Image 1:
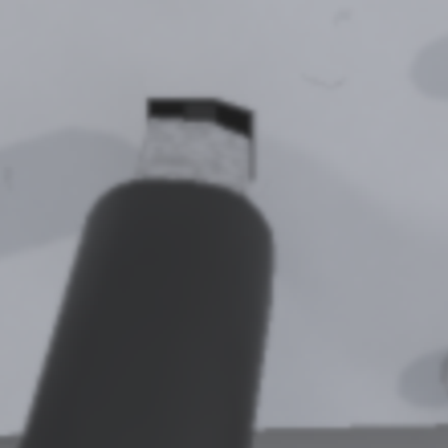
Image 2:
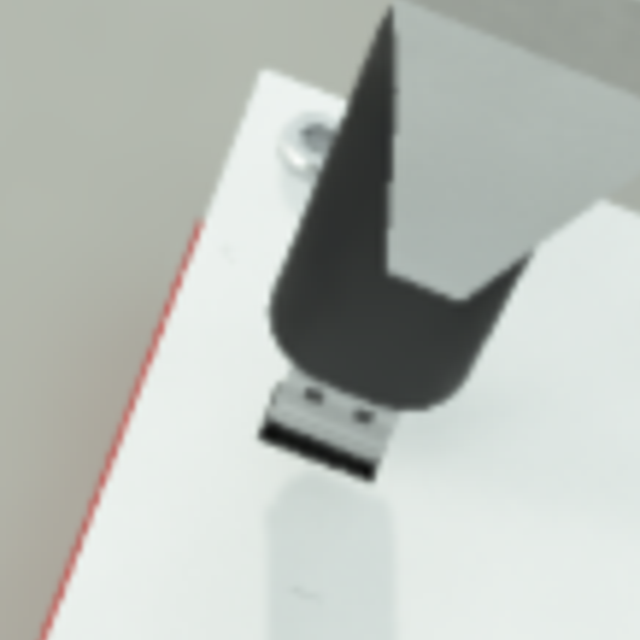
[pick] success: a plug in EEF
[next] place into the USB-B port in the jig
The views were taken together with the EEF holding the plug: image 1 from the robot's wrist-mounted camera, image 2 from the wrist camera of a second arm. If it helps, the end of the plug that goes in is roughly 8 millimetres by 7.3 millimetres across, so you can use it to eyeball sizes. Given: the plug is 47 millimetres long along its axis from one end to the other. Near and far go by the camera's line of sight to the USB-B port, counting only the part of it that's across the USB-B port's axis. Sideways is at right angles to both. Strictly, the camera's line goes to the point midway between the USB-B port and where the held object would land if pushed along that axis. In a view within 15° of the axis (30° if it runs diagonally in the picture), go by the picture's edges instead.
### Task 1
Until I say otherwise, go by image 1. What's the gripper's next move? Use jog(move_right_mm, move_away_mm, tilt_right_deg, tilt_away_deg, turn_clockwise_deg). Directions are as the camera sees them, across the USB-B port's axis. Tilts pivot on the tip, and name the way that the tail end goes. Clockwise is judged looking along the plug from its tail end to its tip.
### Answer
jog(0.2, 0.0, 8, 1, -2)
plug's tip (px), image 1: x=199, y=168
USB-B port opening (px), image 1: x=201, y=147
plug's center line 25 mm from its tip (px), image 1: x=153, y=382
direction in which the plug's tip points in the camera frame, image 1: [0.15, -0.47, 0.87]
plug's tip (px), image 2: x=339, y=397
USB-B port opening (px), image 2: x=330, y=418
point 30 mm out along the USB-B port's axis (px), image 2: x=449, y=153
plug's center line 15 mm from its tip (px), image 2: x=386, y=296
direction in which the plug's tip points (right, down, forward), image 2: [-0.16, 0.32, 0.93]
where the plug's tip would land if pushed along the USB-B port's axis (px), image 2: x=329, y=420
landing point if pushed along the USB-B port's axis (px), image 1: x=198, y=147
